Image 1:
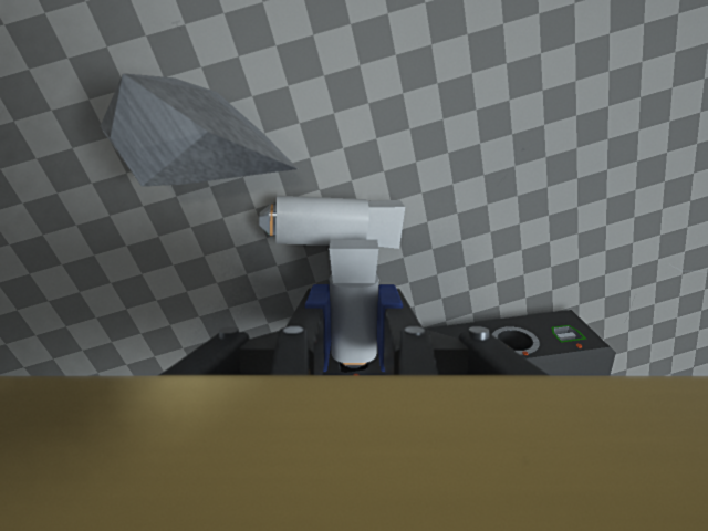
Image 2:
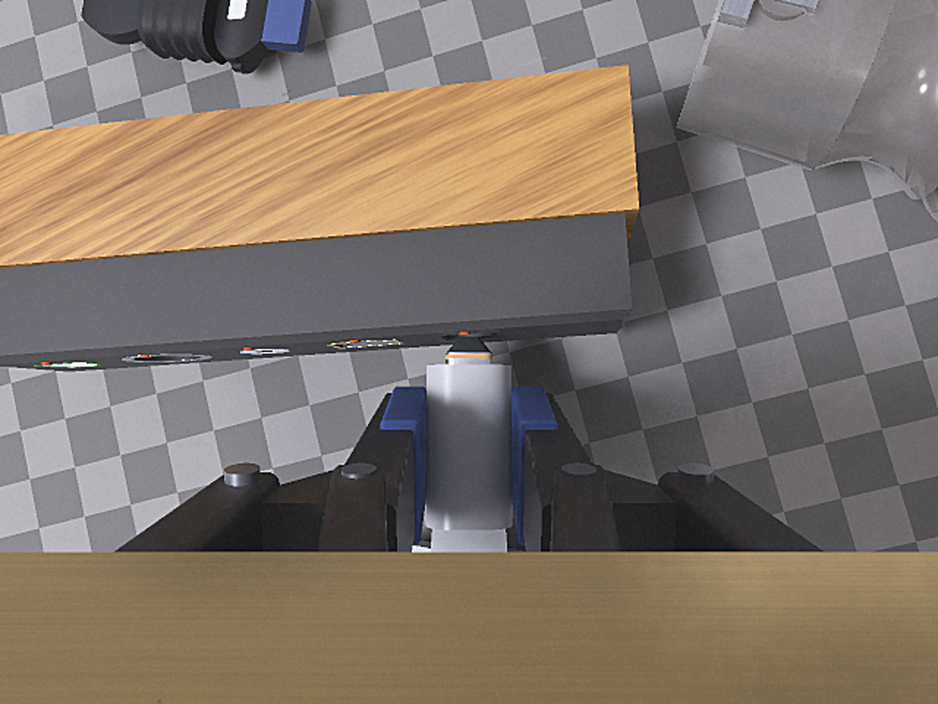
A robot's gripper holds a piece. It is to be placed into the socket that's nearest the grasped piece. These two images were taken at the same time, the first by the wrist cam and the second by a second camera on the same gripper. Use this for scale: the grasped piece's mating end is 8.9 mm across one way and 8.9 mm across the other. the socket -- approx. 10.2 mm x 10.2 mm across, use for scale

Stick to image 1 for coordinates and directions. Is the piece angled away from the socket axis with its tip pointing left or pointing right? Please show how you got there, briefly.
Tip at [353, 364]
30 mm back along its center line: [353, 294]
If it were straight, that would be at [348, 294]
The difference has a component of 5.2 px right
At about 2.96 px/mm, that's 5.2 / 2.96 = 1.8 mm
Its back end leans asin(1.8 / 30) = 3° that way, so its tip points left
Answer: left
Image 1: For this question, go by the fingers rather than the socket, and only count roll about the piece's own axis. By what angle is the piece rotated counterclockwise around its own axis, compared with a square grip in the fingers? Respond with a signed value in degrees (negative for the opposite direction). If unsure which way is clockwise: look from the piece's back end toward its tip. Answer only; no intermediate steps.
0
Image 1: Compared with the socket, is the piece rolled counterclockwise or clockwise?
clockwise
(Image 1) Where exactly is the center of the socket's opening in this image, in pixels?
[352, 361]
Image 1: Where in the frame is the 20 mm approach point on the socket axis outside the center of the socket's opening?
[349, 316]
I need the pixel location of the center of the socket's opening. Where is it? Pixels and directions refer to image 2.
[470, 336]
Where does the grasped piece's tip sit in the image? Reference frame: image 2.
[468, 337]
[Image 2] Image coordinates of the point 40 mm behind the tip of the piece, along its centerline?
[468, 546]
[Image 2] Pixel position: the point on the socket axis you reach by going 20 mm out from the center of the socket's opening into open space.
[476, 439]
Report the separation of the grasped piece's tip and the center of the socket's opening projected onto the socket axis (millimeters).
0.3 mm
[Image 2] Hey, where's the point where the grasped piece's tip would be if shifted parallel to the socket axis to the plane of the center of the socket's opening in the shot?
[468, 335]
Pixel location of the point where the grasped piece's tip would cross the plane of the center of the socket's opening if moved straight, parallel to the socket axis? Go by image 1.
[354, 364]
